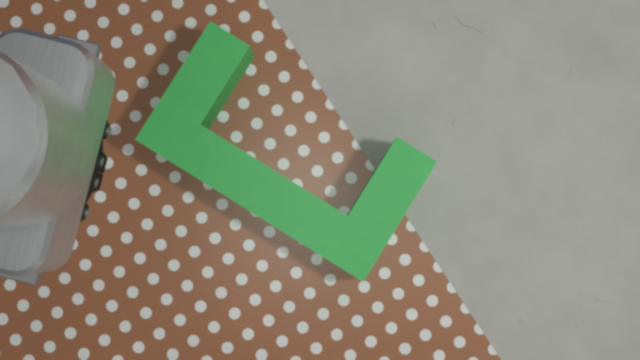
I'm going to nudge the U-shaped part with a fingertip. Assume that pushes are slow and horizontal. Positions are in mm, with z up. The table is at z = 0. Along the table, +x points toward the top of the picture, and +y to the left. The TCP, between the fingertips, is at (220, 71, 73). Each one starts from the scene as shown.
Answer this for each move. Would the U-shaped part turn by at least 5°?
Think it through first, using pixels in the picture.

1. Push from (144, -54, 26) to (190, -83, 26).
Center of mass: (278, 167)
Path: (328, 310) to (379, 227)
Looking along the push, its line passes 66 mm right of the center of mass.
Pushing on the right turns it counterclockwise.
Answer: Yes

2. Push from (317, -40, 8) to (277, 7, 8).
Center of mass: (278, 167)
Path: (303, 6) to (221, 76)
Looking along the push, its line passes 62 mm right of the center of mass.
Pushing on the right turns it counterclockwise.
Answer: Yes

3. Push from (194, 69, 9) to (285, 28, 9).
Center of mass: (278, 167)
Path: (111, 221) to (184, 62)
Looking along the push, its line passes 75 mm left of the center of mass.
Pushing on the left turns it clockwise.
Answer: Yes
